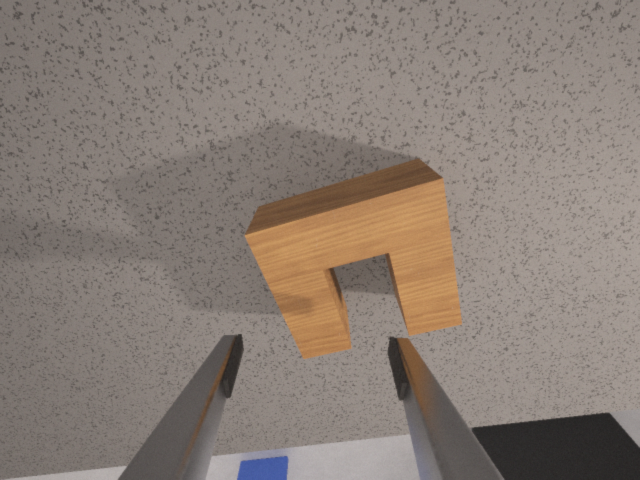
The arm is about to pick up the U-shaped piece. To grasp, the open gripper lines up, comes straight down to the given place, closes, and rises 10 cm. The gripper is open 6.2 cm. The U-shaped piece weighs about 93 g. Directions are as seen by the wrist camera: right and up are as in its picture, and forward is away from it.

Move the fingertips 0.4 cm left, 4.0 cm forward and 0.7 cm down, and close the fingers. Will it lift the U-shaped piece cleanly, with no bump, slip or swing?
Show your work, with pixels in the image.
Open fingertips: (253, 330) and (365, 332)
Their height above the table: 1.9 cm
Way in: clear.
The fingers overlap it by 1.4 cm from their tips.
Width at the pads: 2.6 cm
Once gripped, the pads press on it about 5° from head-on.
Weight: about 93 g
Center of mass: (356, 257), 4.9 cm horizontally from the middle of where it's gripped
The pads can hold that.
Answer: Yes.

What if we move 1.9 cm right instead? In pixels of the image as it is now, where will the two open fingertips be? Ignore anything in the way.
(286, 341) and (432, 344)

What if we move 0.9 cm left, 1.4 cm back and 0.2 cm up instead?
(210, 350) and (373, 352)
